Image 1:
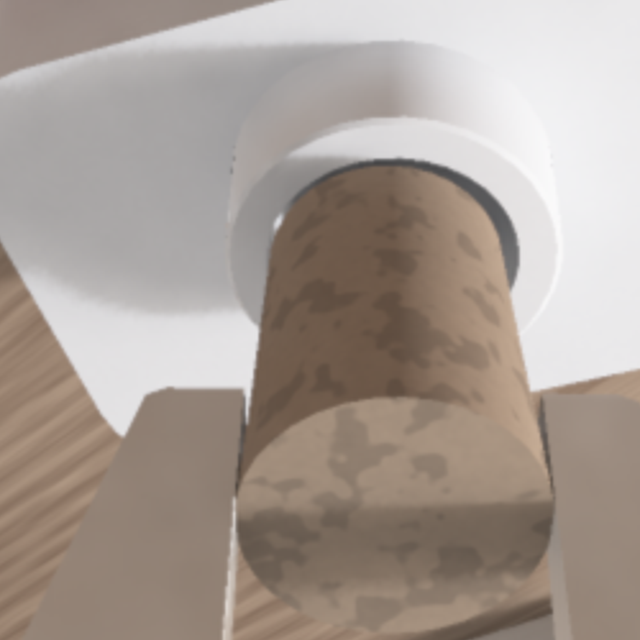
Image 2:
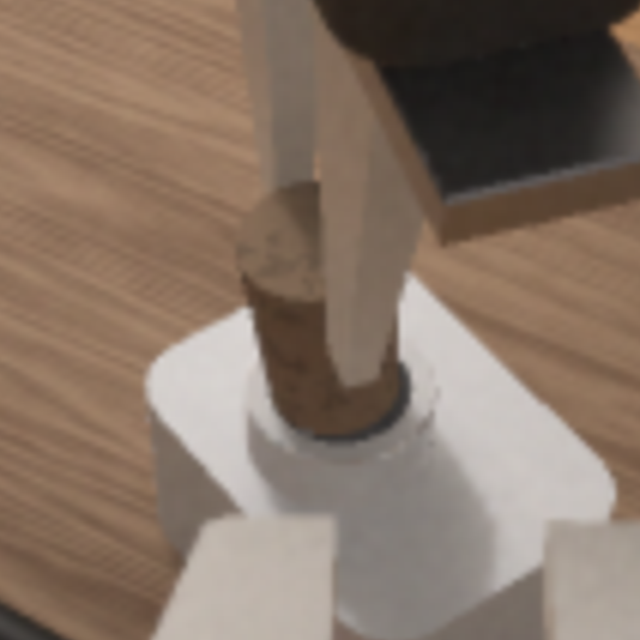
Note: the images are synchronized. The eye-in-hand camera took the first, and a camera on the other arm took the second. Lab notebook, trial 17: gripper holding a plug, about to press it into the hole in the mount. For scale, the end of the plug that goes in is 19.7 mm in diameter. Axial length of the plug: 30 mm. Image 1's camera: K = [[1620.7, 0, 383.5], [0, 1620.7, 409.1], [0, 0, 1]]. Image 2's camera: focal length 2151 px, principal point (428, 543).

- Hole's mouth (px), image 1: (393, 261)
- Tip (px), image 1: (385, 267)
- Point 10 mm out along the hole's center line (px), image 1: (394, 344)
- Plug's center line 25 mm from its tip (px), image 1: (393, 475)
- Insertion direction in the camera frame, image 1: [-0.01, -0.70, 0.71]
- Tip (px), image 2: (334, 382)
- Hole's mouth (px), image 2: (340, 387)
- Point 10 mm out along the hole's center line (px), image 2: (341, 340)
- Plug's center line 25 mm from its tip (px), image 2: (318, 263)
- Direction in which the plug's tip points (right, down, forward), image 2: [0.05, 0.56, 0.83]
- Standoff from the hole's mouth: 2 mm
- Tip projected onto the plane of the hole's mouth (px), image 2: (334, 392)
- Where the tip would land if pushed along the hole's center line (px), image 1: (385, 250)
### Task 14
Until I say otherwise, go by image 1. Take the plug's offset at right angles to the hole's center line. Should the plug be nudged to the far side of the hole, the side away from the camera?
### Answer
Yes
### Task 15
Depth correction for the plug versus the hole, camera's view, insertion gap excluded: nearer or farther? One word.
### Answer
farther
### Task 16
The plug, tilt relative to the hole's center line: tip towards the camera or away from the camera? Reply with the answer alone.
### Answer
Away
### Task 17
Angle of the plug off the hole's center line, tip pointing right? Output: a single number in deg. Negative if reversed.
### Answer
-0.8
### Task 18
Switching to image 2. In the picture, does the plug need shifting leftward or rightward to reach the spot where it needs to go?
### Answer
It needs shifting rightward.
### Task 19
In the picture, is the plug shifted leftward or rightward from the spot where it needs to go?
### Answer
It's shifted leftward.
